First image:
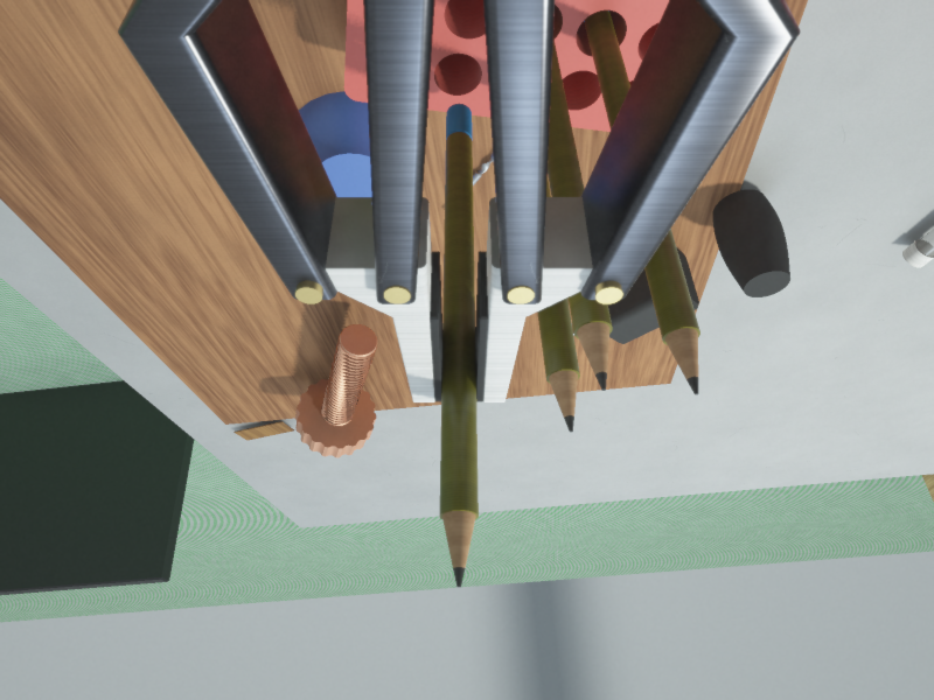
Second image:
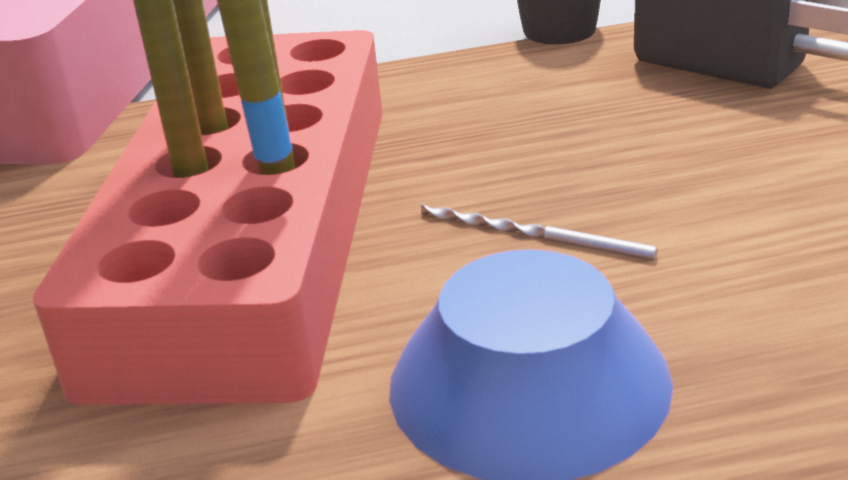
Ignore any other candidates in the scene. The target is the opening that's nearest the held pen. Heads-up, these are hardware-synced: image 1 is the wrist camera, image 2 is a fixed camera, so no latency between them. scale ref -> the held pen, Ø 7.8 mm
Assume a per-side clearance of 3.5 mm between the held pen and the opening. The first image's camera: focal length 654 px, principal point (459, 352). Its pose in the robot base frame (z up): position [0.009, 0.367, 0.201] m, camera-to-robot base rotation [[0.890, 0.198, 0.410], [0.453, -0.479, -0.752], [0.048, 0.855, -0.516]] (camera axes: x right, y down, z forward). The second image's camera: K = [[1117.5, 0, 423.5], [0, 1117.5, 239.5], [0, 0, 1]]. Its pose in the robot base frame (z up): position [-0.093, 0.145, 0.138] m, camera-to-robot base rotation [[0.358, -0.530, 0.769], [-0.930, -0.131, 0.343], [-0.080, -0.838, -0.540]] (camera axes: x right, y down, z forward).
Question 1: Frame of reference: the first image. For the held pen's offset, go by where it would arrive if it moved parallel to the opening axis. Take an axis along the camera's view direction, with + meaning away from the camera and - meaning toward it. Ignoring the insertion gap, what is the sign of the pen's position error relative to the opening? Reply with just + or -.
+
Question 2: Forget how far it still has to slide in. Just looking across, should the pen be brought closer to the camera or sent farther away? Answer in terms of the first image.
closer
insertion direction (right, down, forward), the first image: [-0.05, -0.86, 0.52]
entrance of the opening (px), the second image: (257, 204)
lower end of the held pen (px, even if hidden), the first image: (459, 112)
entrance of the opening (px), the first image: (458, 75)
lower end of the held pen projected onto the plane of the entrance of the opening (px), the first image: (457, 89)
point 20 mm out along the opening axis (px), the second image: (240, 117)
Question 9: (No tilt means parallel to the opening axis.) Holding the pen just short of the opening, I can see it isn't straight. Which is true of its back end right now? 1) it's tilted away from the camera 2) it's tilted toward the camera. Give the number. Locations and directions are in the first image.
2
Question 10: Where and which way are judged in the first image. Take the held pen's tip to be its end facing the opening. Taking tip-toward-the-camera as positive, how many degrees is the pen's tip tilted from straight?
-2 degrees
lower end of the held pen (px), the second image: (273, 155)
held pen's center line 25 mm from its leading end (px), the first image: (459, 167)
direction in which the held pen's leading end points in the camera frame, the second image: [0.11, 0.81, 0.58]
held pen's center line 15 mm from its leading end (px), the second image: (258, 88)
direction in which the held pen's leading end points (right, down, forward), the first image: [0.00, -0.84, 0.55]
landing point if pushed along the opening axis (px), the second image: (281, 202)
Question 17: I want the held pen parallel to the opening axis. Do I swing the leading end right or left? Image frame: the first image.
left
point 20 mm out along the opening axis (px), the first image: (461, 118)
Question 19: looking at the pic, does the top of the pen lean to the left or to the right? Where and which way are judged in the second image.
left
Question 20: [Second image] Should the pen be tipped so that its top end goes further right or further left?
right
